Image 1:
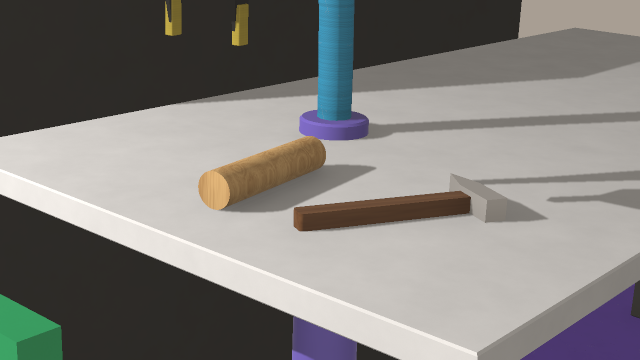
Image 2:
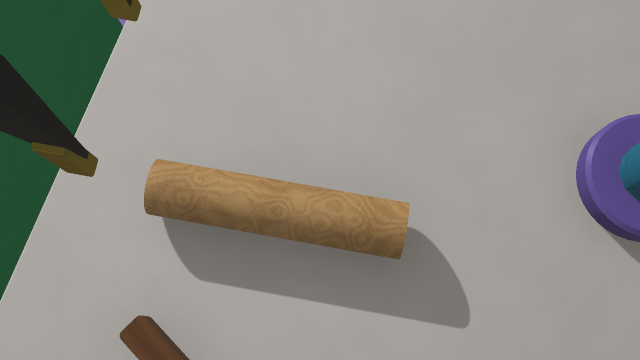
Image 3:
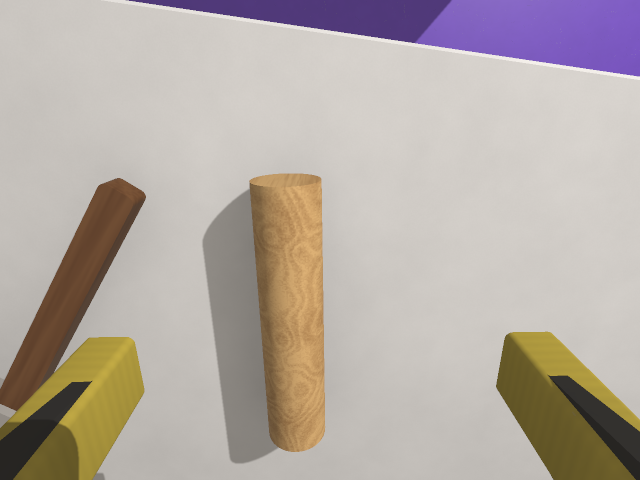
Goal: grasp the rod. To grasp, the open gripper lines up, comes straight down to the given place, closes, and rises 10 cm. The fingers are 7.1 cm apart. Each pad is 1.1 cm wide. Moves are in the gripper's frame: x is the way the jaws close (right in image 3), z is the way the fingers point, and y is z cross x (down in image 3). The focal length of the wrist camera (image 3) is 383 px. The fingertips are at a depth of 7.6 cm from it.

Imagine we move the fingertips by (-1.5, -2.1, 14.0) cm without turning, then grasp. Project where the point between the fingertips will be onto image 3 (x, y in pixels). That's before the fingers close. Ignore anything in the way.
(289, 158)

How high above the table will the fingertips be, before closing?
2.4 cm

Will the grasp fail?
Yes

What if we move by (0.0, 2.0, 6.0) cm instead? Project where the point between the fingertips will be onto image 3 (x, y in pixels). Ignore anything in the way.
(319, 302)

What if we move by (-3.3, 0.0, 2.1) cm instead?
(186, 311)

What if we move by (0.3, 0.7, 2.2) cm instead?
(332, 331)

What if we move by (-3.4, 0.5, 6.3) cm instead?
(224, 263)
